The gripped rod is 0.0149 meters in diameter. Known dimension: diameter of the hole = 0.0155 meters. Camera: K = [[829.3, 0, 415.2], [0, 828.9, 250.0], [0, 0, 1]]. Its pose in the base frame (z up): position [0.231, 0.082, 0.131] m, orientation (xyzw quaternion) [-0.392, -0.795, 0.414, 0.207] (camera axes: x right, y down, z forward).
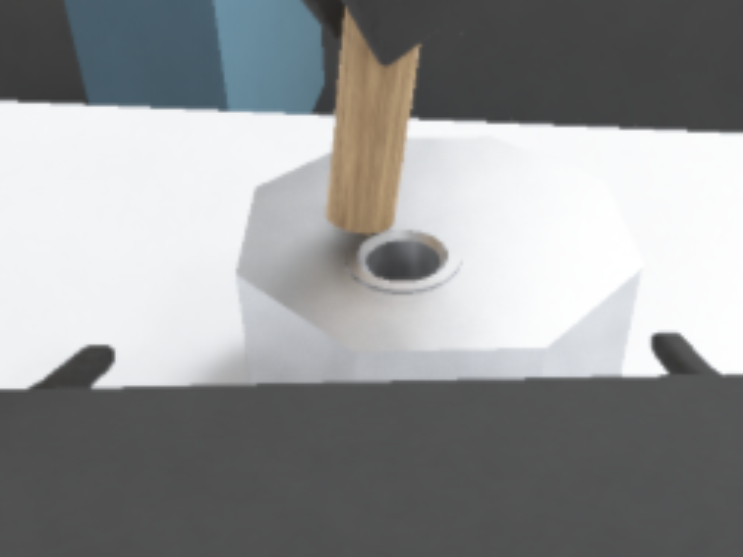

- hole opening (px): [403, 254]
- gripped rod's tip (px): [360, 217]
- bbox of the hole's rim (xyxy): [365, 234, 440, 277]
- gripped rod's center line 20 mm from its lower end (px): [370, 129]
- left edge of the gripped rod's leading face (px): [325, 213]
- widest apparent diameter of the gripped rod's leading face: 69 px
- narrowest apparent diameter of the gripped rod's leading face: 31 px
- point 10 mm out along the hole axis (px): [402, 213]
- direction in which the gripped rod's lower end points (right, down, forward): [-0.14, 0.87, 0.48]
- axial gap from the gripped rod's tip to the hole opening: 3.2 mm
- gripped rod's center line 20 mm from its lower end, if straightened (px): [356, 132]
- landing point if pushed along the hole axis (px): [360, 229]
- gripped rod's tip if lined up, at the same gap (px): [402, 241]
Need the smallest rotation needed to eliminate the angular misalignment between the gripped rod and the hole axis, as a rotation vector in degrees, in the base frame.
[2, 9, 0]
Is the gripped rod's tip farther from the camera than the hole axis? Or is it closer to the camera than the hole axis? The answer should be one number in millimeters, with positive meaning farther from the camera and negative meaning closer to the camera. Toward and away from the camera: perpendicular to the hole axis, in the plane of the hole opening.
+9.8
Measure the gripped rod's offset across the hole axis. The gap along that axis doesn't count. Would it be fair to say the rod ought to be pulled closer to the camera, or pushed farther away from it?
pulled
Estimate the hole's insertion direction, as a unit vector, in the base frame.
[0.00, 0.00, -1.00]
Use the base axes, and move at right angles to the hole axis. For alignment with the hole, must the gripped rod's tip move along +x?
yes
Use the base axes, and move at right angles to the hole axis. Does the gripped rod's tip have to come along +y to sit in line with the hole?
yes
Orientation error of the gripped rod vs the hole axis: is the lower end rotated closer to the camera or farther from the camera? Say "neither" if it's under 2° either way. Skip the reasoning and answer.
closer
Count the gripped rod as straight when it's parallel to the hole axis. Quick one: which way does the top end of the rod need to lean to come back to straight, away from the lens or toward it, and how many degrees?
Toward the lens, 6°
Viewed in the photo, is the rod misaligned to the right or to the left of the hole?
Left
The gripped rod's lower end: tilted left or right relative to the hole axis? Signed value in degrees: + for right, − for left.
-8
